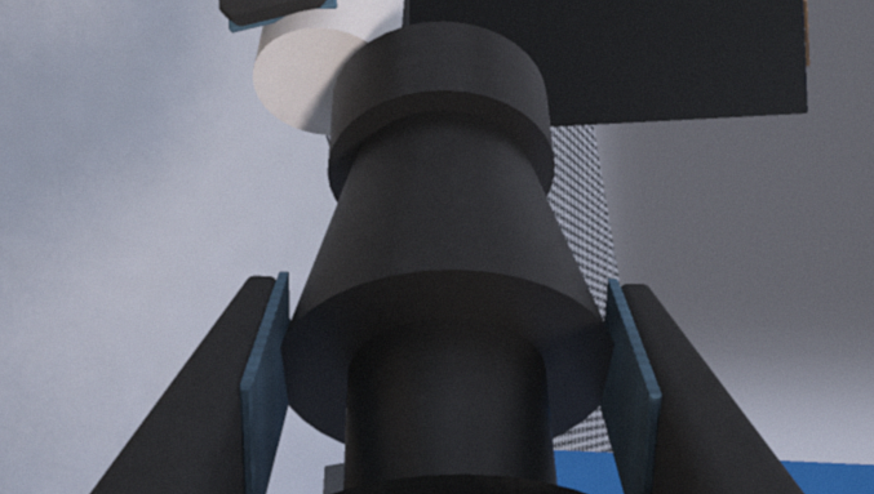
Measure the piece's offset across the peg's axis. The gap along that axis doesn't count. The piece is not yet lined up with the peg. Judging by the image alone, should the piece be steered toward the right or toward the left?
Toward the left

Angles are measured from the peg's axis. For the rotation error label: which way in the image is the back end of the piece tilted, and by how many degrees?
Right, 2.7°

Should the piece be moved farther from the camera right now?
No

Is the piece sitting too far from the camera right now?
Yes
